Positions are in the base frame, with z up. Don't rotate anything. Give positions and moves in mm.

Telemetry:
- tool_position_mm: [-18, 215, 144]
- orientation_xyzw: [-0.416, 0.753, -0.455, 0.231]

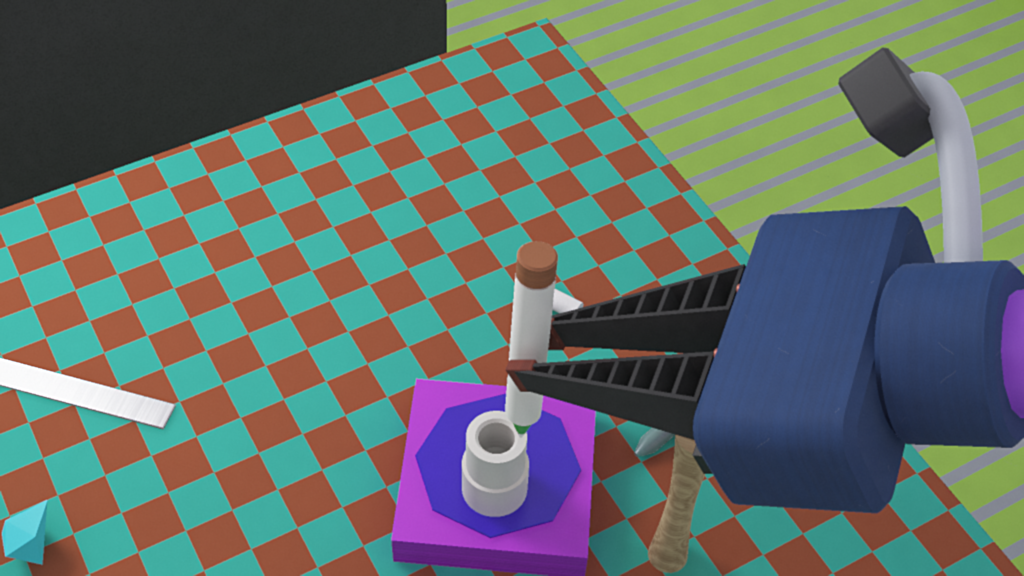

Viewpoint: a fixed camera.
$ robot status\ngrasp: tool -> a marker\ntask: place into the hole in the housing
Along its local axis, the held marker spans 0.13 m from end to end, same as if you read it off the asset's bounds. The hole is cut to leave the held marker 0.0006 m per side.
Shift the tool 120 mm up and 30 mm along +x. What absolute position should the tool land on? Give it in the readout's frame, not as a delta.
[12, 215, 264]
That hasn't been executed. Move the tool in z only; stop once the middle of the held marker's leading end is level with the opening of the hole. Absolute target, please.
[-18, 215, 138]
